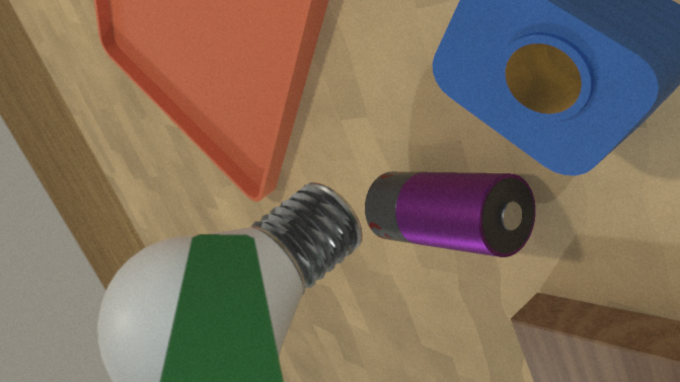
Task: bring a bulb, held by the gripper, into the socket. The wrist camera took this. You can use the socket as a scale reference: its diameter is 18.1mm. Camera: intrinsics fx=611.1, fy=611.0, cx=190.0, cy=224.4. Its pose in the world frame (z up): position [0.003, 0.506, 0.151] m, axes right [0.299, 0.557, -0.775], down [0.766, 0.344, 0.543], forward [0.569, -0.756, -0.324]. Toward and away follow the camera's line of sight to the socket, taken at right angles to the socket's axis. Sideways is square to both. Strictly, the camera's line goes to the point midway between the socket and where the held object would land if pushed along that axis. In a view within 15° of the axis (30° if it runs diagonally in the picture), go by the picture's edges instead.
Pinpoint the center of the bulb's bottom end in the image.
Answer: [332, 215]
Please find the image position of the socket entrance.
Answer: [541, 79]
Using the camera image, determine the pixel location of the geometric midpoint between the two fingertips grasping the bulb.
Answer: [222, 288]
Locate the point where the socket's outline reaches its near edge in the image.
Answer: [570, 57]
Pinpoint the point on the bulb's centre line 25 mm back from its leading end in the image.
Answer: [240, 287]
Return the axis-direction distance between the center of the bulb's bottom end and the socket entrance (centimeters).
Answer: 6.52
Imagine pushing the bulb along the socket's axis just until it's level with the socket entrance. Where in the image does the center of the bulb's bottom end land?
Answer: [524, 67]
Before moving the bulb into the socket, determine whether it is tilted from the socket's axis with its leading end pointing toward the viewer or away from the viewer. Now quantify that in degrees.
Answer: 1 deg toward
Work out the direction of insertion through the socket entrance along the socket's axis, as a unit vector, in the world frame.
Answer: [0.00, 0.00, -1.00]
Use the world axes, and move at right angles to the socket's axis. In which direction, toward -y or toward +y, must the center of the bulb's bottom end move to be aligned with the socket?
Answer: +y
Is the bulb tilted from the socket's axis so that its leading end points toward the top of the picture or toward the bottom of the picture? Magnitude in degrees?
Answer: 1 deg up
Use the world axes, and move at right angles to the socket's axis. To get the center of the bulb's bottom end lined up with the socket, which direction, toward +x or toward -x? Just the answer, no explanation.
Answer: +x
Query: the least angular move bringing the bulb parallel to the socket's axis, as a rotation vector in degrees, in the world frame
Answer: [0, -1, 0]
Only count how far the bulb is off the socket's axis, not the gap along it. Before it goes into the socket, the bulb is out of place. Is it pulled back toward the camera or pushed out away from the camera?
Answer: Pushed out
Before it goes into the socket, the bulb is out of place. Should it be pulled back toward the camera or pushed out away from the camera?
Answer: Pulled back
